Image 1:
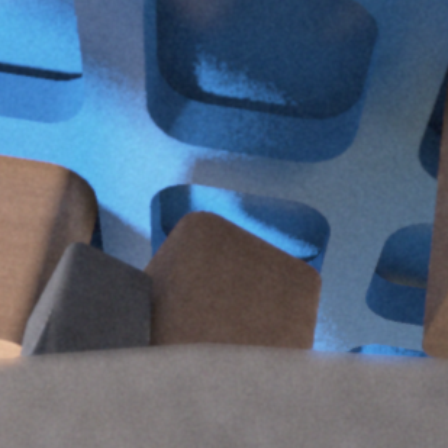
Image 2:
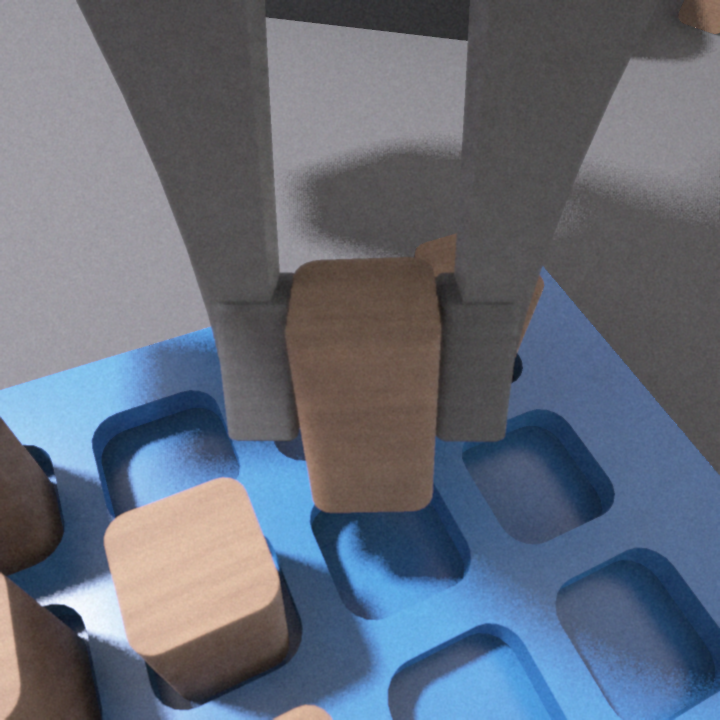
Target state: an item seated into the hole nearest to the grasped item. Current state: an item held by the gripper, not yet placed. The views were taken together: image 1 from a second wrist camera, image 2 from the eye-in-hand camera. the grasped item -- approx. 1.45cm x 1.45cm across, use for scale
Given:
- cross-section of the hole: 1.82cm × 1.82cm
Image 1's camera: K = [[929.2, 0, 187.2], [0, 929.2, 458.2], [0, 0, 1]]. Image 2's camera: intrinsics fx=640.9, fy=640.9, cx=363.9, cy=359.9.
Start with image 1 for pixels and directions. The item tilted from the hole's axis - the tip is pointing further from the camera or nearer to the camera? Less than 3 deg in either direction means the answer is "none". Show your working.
Tip at (224, 287)
10 mm back along its center line: (207, 368)
If it were straight, that would be at (206, 381)
The difference has a component of 10.7 px nearer to the camera
At about 5.14 px/mm, that's 10.7 / 5.14 = 2.1 mm
Its rear end leans asin(2.1 / 10) = 12° that way, so its tip points further from the camera
Final answer: further
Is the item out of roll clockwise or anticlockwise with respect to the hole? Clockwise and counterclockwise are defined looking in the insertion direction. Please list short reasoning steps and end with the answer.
Across its tip, its midline runs from (157, 251) to (289, 321)
Matched to the hole, that would run from (149, 274) to (301, 300)
So it's rolled about 25° clockwise
Final answer: clockwise
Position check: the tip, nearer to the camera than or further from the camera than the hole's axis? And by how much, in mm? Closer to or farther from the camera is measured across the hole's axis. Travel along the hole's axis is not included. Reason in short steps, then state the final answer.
Image 1: tip at (224, 287), hole at (236, 248)
Image 2: tip at (371, 462), hole at (389, 536)
Let g be the gap along the axis, d the offset away from image 1's camera, and s the offset to the right in image 1
s ≈ -0.4 mm
In image 1 it looks 3.7 mm out along the axis: 0.82 g + 0.57 d = 3.7
In image 2 it looks 8.1 mm out along the axis: 0.37 g - 0.75 d + 0.55 s = 8.1
Solving: g = 9.1 mm, d = -6.6 mm
Final answer: nearer, 6.6 mm
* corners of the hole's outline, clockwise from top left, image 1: (148, 177), (337, 207), (311, 308), (152, 282)
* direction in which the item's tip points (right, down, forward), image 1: [0.18, -0.81, 0.56]
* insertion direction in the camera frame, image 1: [0.18, -0.91, 0.37]
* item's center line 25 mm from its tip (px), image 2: (363, 305)
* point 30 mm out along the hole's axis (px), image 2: (417, 418)
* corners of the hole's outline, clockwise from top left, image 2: (299, 502), (418, 455), (483, 571), (355, 632)
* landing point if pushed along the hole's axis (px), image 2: (367, 493)
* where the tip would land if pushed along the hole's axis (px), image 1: (240, 208)
